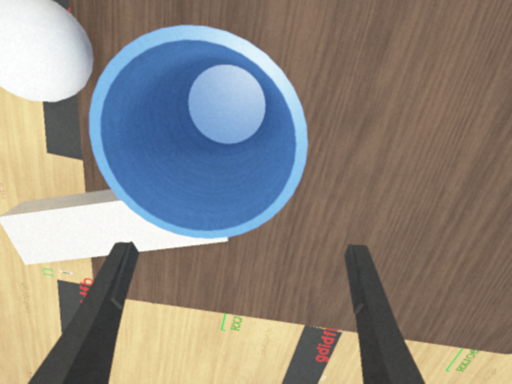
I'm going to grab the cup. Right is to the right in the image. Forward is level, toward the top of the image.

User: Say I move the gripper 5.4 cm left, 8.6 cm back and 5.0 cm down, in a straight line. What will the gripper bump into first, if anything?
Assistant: Nothing

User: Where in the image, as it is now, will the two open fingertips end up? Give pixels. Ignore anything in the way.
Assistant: (105, 309) and (227, 312)

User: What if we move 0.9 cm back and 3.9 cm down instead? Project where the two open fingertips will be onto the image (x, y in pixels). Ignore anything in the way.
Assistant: (168, 216) and (326, 218)

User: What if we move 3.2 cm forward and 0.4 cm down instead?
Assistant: (126, 165) and (354, 166)

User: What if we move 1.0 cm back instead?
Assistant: (140, 266) and (342, 270)

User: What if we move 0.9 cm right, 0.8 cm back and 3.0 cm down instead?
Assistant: (181, 223) and (348, 225)

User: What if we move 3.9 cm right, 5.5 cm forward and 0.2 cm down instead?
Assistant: (233, 100) and (497, 99)

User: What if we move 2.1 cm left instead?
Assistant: (84, 245) and (291, 248)

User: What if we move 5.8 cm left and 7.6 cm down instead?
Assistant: (91, 171) and (221, 172)

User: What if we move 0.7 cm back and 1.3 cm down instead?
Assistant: (151, 241) and (336, 244)
